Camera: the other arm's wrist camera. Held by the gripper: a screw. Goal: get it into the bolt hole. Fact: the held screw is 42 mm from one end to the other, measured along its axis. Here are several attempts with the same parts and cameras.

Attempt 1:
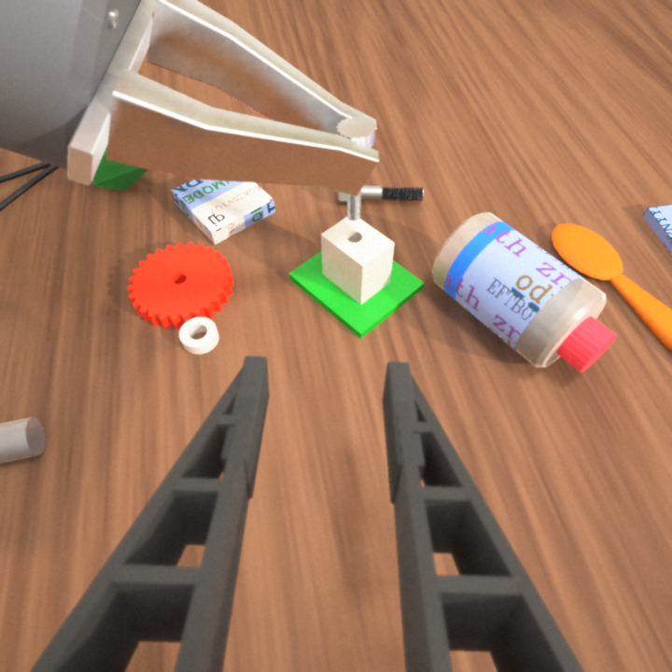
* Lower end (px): [353, 217]

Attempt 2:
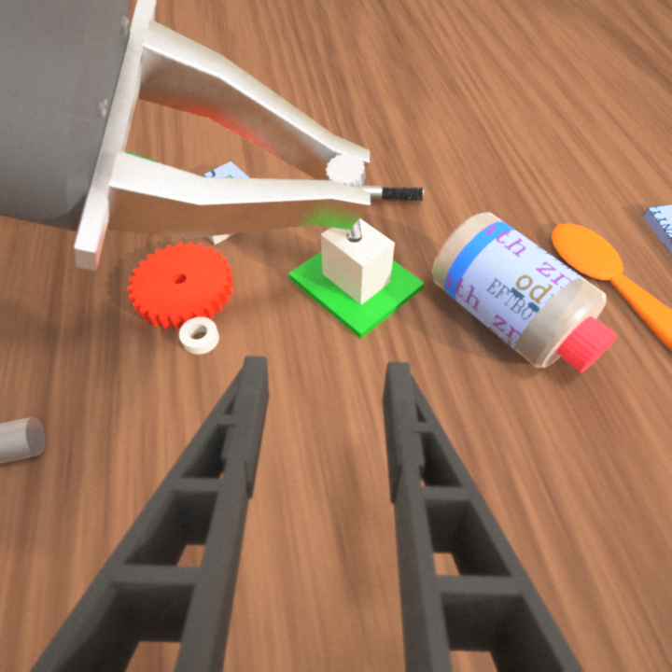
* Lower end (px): [355, 233]

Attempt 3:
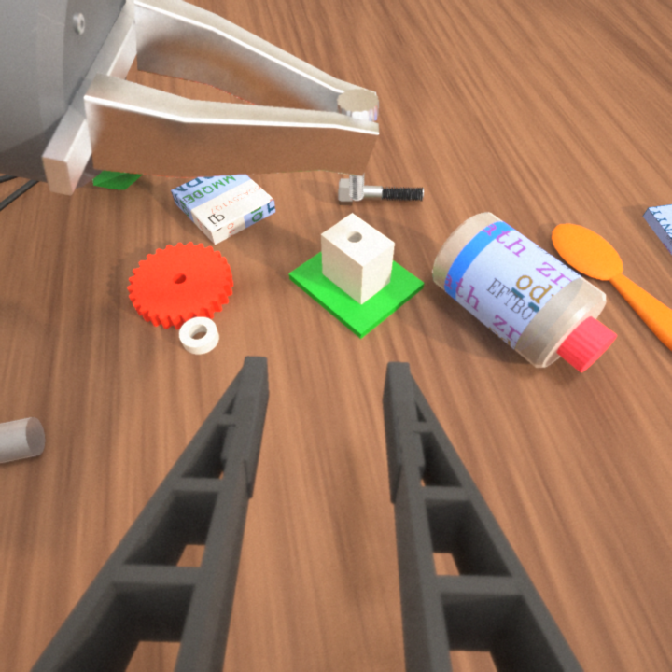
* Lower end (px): [356, 196]

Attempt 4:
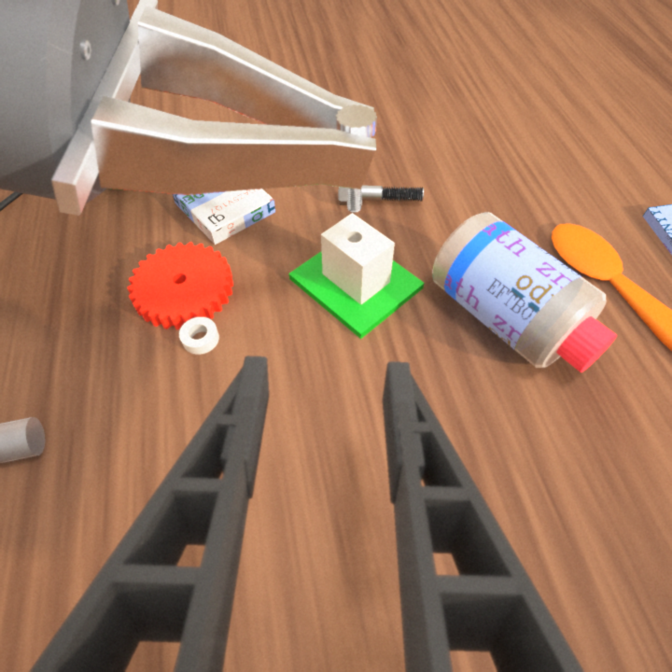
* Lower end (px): [354, 207]

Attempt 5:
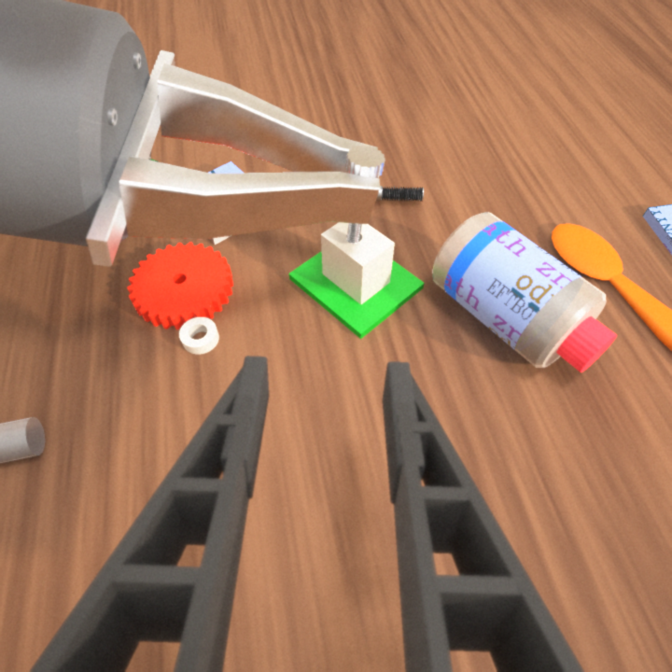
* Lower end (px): [352, 239]

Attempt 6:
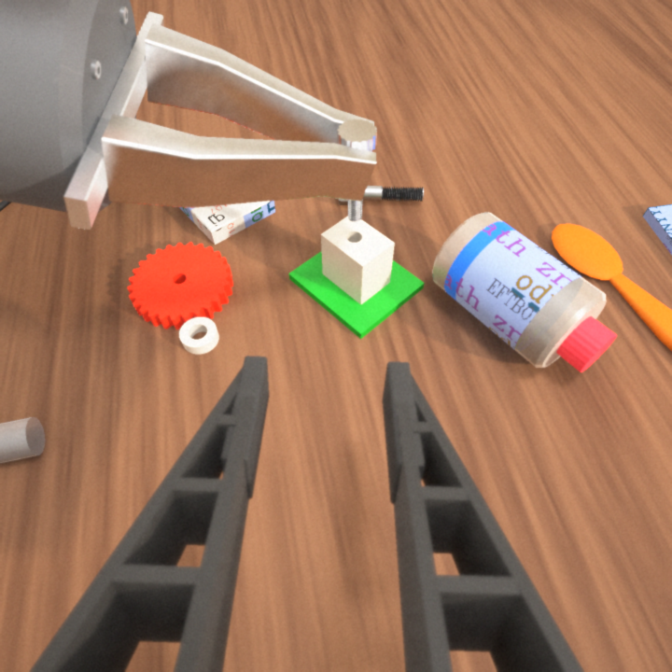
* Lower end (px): [354, 217]

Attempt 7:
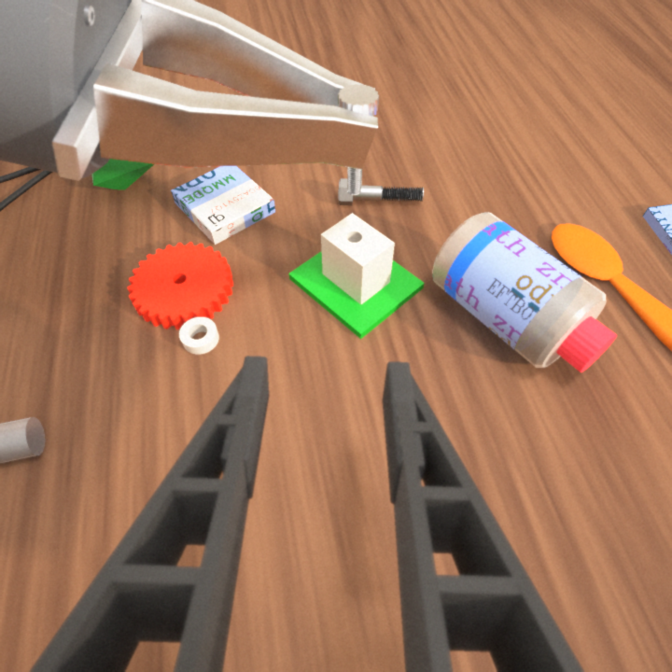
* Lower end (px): [354, 191]

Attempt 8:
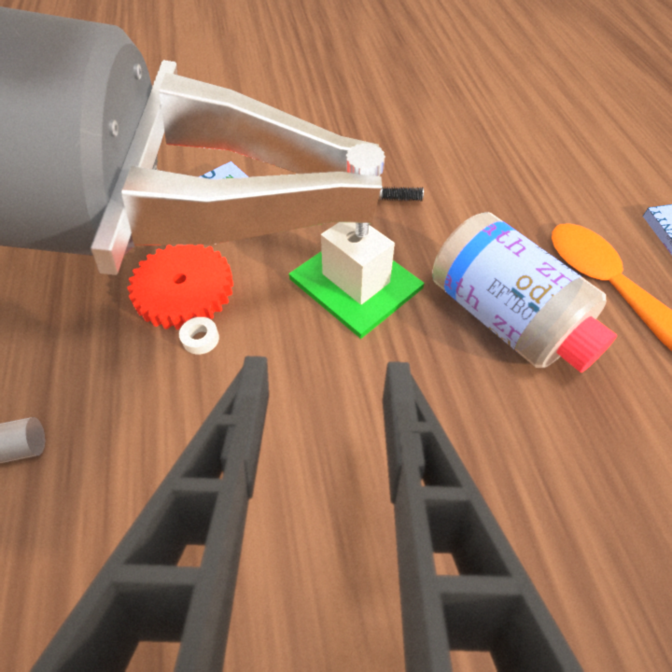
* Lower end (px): [361, 232]
